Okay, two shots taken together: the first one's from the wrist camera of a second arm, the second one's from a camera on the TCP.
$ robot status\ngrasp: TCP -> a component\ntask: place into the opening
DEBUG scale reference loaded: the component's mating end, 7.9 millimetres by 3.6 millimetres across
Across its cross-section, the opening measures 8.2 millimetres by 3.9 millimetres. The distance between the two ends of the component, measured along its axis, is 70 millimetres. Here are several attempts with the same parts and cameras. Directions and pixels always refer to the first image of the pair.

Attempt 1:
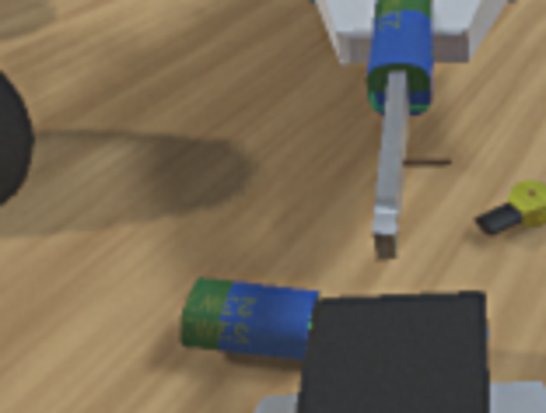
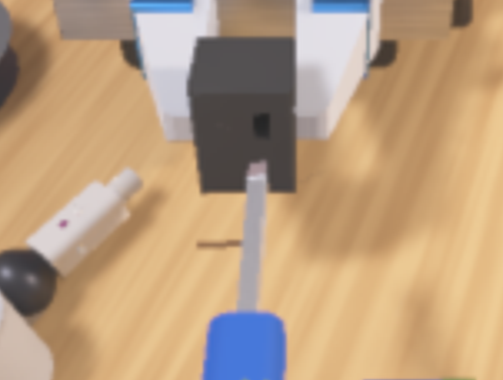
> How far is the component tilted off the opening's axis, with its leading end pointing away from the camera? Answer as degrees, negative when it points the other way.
0
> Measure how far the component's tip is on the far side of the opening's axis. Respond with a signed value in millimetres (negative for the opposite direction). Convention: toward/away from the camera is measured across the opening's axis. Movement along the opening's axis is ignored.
0.0
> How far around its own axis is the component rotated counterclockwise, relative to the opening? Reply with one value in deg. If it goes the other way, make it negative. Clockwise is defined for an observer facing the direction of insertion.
0

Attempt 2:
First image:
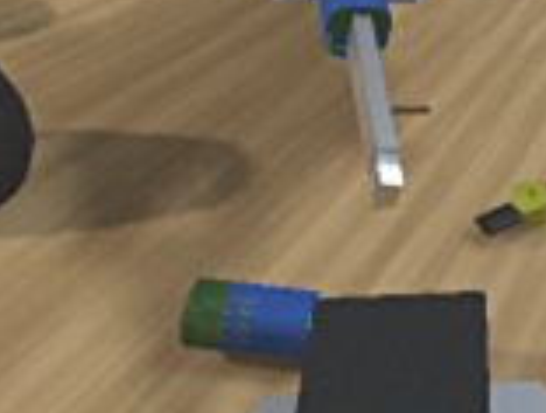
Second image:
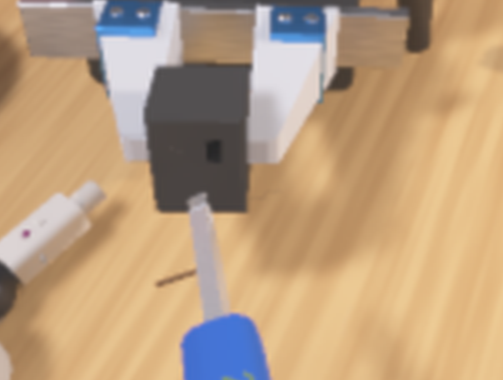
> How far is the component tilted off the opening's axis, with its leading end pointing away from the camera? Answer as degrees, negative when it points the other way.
7
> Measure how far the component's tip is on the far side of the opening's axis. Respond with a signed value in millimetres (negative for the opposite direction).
-4.5
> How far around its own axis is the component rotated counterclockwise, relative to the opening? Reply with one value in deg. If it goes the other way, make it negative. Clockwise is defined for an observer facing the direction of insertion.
14

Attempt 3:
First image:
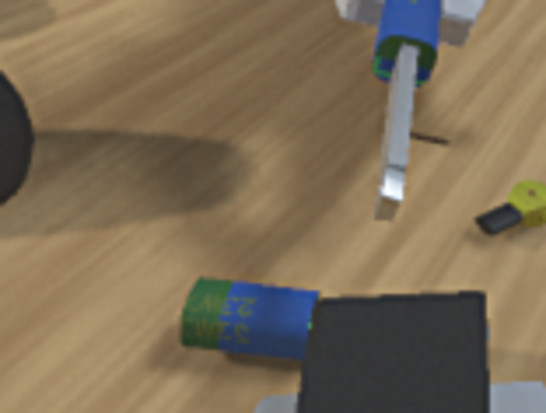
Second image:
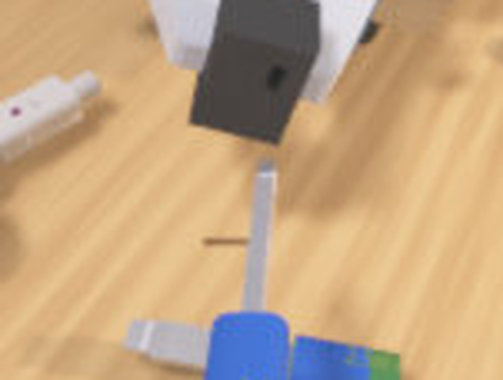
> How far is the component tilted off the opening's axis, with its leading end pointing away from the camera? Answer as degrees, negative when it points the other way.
3
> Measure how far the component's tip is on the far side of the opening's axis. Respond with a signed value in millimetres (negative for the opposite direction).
3.1
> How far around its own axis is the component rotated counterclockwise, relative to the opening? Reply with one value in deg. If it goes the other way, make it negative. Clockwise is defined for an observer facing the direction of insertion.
19

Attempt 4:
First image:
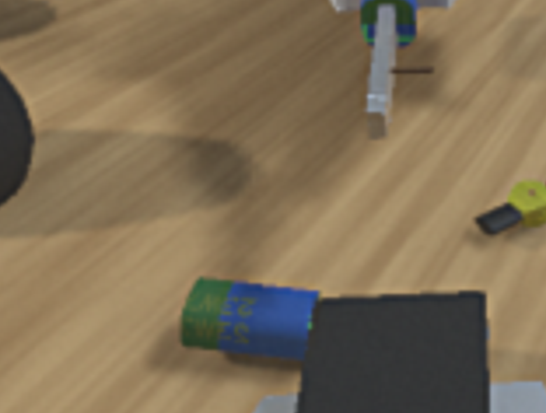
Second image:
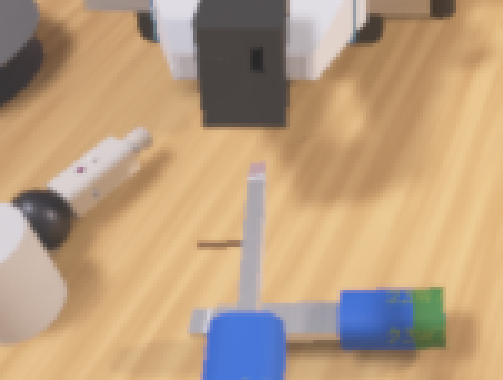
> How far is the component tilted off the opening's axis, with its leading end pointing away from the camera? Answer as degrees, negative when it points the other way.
-5
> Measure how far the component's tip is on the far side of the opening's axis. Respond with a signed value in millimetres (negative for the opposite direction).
1.8
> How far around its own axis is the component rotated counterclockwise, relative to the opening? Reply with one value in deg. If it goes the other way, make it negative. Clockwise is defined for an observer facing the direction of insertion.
0

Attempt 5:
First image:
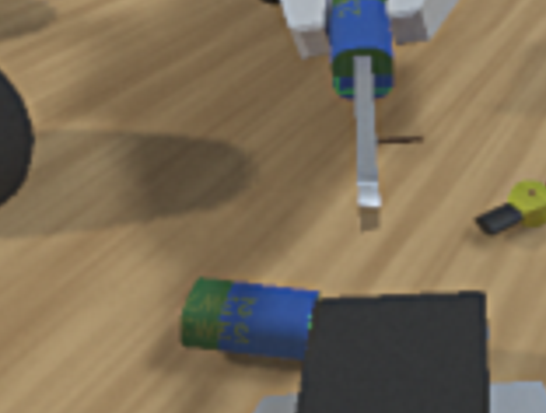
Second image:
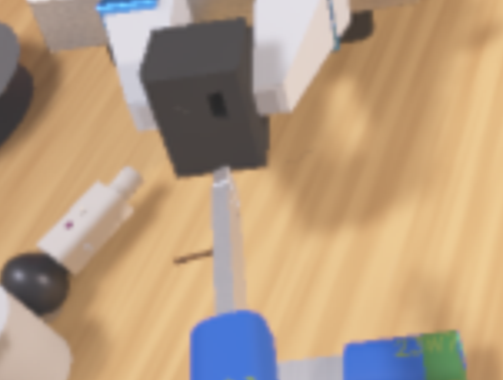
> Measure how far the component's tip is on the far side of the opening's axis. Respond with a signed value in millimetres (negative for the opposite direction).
2.4
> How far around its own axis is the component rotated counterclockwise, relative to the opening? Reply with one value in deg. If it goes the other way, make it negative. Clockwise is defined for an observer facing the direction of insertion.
4

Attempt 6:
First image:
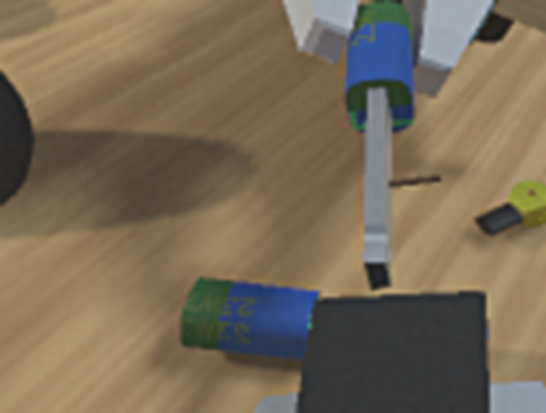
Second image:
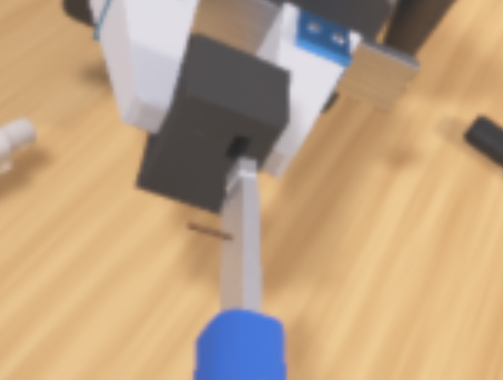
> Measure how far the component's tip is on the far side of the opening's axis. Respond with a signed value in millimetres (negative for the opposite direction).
-2.0
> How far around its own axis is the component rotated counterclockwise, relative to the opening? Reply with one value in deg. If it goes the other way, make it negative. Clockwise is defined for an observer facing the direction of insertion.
-3
